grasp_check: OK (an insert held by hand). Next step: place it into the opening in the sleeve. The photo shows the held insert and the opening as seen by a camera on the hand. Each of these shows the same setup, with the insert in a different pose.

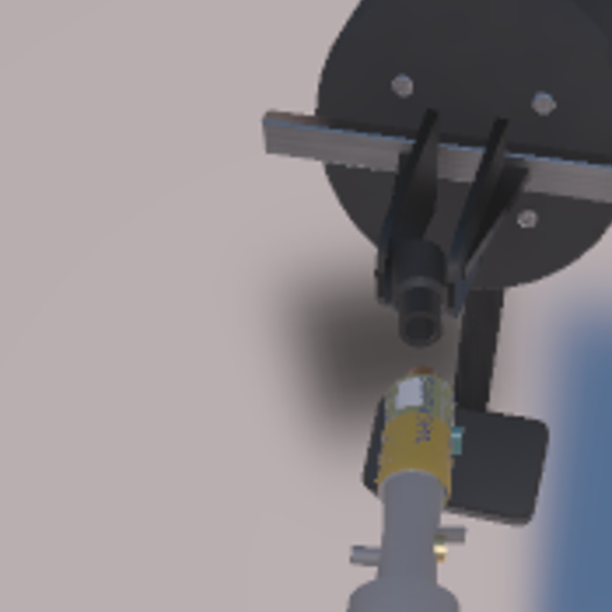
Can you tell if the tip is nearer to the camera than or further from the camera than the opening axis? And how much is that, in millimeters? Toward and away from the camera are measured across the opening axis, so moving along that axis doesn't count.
2 mm nearer

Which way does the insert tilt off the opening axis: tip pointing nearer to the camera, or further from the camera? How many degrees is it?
3 deg further

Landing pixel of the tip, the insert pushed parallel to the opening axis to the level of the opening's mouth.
(420,320)

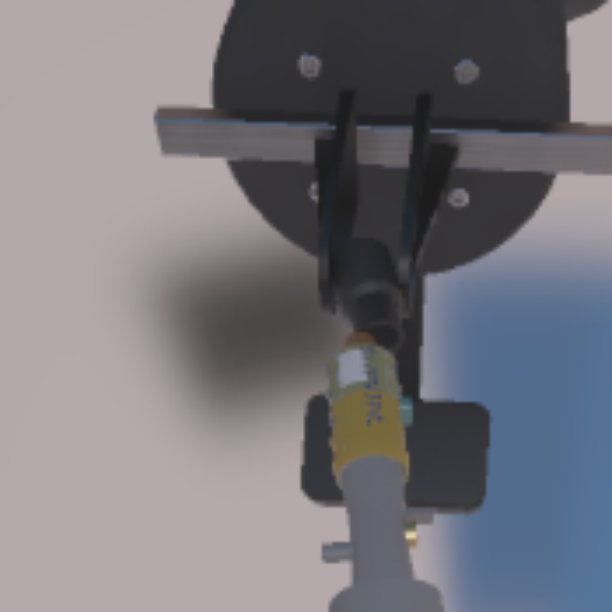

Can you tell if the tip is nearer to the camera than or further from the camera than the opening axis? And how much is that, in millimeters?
1 mm nearer

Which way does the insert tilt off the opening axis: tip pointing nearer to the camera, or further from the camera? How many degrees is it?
2 deg nearer

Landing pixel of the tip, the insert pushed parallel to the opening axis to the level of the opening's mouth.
(358,341)

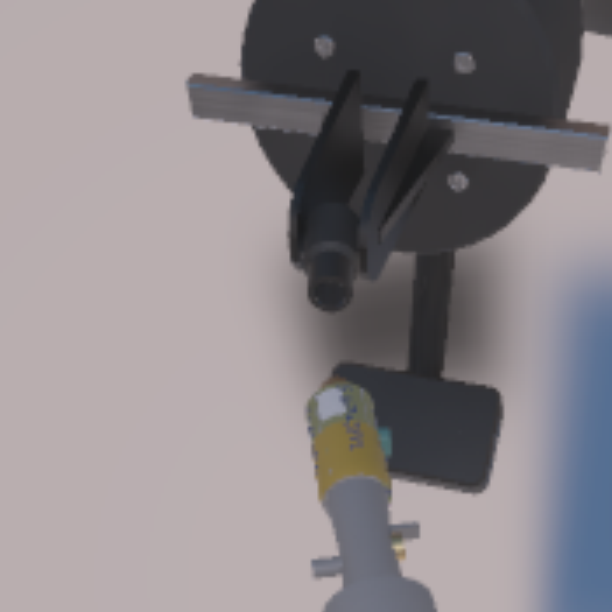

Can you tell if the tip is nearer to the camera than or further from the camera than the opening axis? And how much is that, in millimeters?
3 mm further

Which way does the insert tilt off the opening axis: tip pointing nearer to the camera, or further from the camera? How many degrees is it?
8 deg further

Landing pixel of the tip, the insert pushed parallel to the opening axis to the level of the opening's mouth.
(338,307)

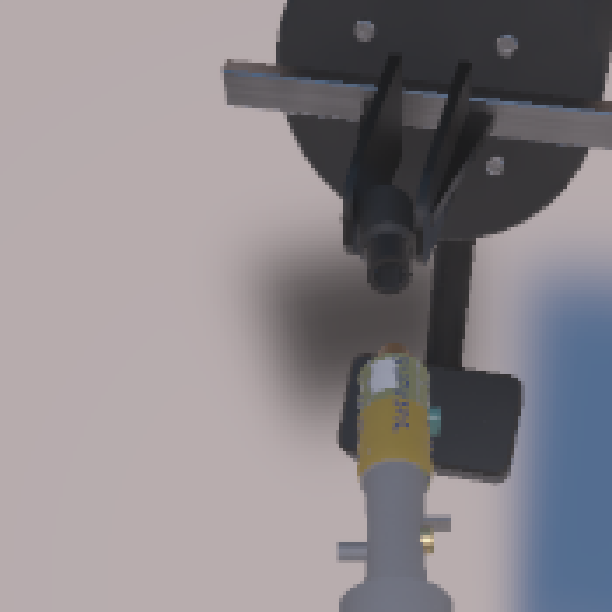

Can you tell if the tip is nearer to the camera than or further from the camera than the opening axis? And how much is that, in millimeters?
1 mm nearer

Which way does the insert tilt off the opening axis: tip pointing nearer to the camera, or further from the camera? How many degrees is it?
0 deg

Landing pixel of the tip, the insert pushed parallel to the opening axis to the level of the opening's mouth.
(388,270)

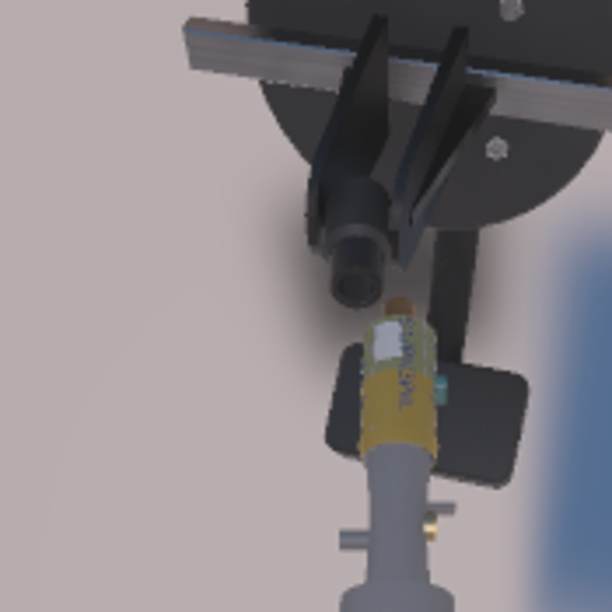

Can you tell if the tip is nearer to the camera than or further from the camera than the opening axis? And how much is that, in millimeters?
4 mm further

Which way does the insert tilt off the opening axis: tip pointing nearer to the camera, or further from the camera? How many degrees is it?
8 deg nearer

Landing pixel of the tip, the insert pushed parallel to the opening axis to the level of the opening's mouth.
(399,305)

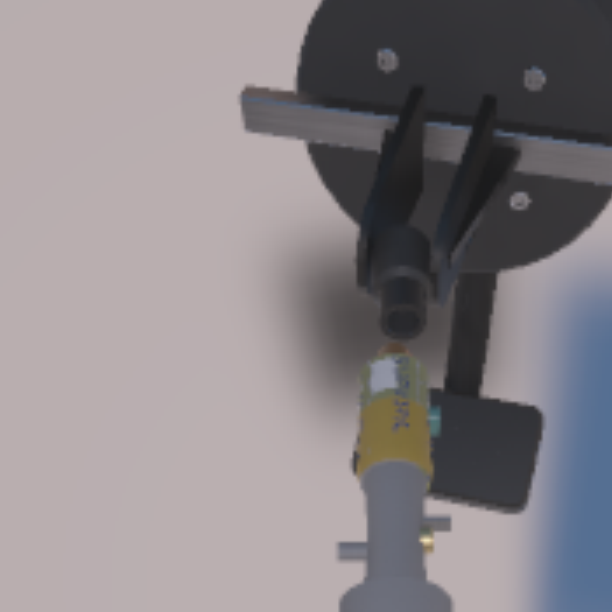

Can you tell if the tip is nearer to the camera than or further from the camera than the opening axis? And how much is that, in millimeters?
2 mm nearer

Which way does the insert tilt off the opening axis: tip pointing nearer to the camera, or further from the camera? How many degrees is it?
0 deg

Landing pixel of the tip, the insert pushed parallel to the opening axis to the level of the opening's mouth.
(393,315)

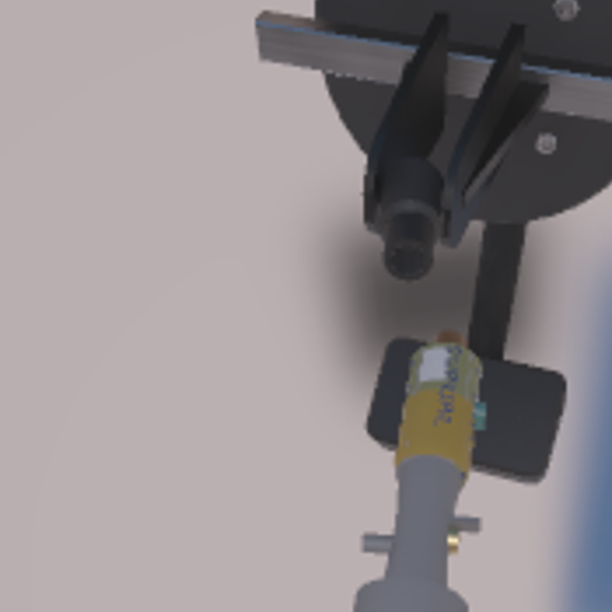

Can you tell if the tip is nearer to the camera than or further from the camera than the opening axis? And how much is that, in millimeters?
8 mm further

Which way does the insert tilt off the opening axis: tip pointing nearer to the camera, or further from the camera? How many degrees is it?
2 deg nearer

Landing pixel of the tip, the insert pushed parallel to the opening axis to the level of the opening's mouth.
(451,297)

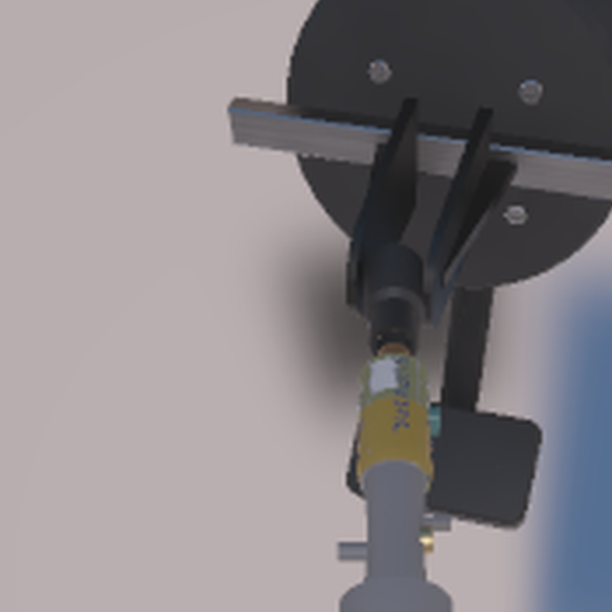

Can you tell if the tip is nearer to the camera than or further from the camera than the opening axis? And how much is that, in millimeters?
0 mm

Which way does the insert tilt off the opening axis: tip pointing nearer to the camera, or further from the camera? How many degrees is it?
0 deg

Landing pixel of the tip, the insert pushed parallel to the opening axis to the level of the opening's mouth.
(394,345)
